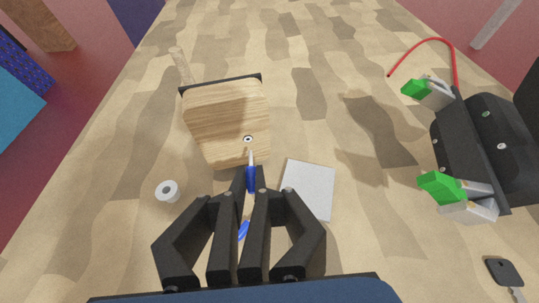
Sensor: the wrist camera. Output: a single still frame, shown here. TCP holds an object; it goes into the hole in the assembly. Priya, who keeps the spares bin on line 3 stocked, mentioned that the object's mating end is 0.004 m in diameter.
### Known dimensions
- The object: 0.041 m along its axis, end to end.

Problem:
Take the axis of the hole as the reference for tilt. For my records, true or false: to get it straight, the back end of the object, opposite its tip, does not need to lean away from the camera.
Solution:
True
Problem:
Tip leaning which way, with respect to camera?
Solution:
Toward the camera.
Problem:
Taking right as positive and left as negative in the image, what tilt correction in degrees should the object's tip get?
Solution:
-10°
